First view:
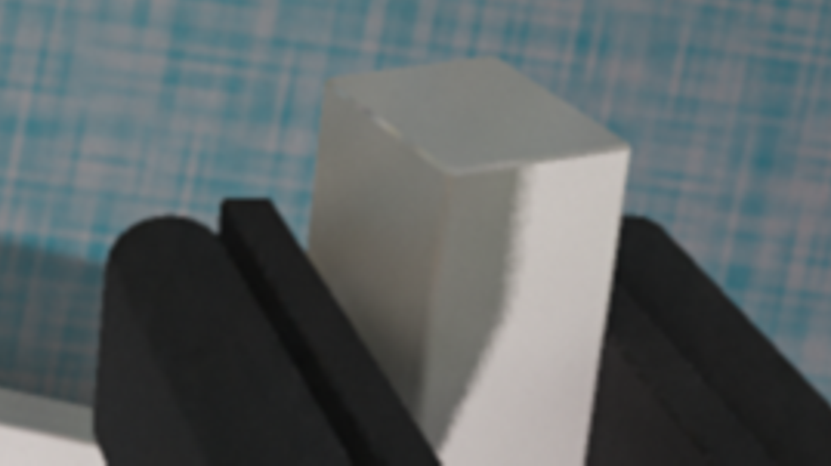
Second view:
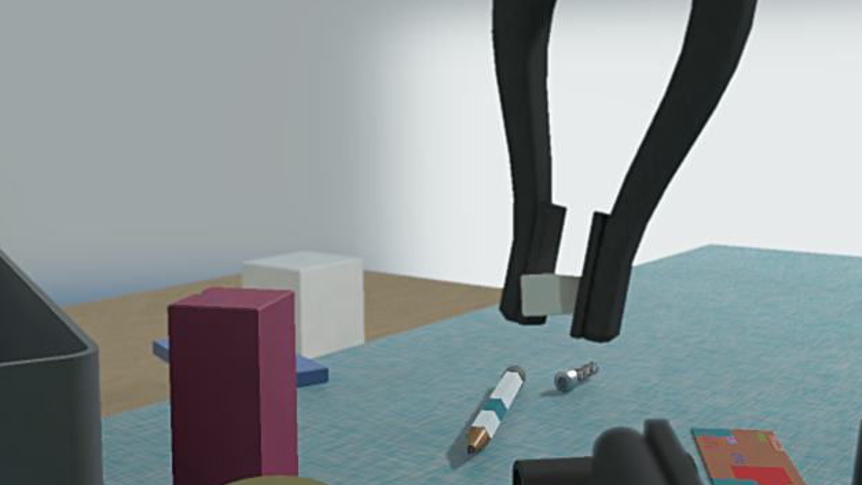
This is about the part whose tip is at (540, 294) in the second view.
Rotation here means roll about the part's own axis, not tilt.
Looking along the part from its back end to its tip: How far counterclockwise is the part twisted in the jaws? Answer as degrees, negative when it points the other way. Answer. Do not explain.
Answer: -15
